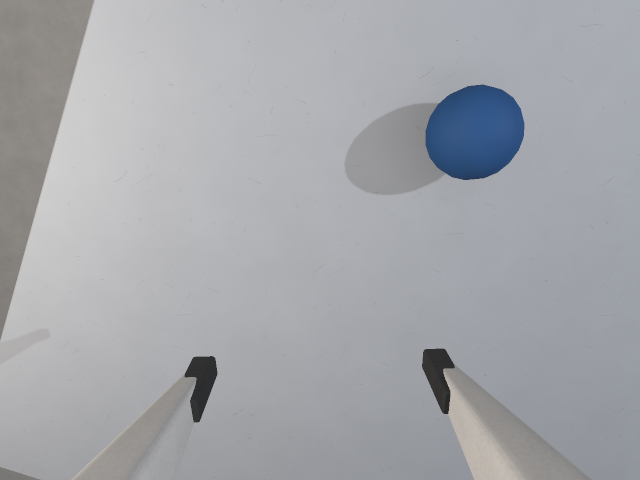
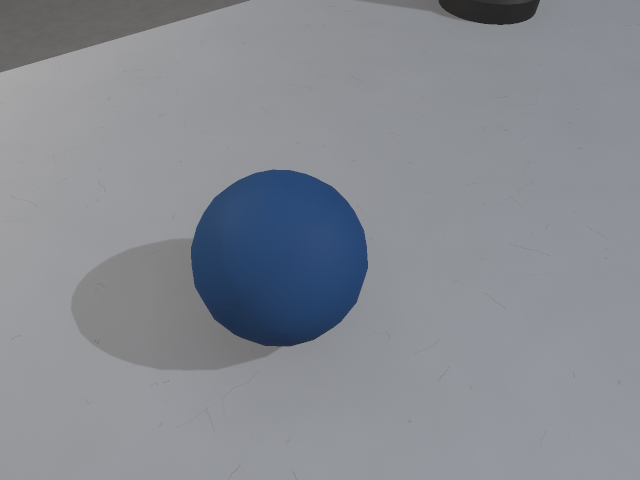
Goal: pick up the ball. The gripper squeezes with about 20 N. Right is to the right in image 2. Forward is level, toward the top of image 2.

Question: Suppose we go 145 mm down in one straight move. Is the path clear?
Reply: Yes.
